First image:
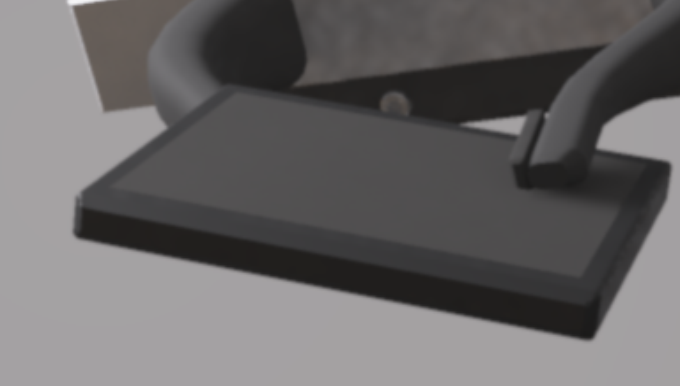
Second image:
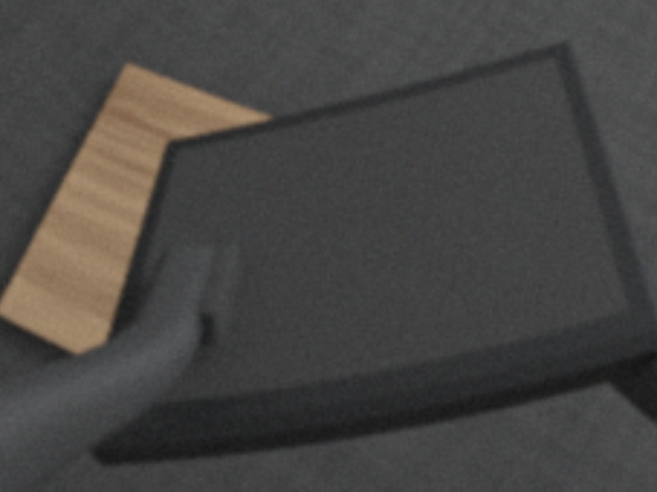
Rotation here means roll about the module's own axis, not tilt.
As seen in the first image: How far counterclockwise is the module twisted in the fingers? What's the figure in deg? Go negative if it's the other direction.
-17
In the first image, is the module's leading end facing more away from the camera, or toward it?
toward
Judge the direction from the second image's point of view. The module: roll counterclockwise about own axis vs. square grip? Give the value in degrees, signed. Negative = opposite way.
17
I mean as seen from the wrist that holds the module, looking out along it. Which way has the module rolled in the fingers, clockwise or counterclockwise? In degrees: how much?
17° counterclockwise
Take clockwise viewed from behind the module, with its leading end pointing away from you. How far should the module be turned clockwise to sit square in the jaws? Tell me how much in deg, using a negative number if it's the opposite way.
17
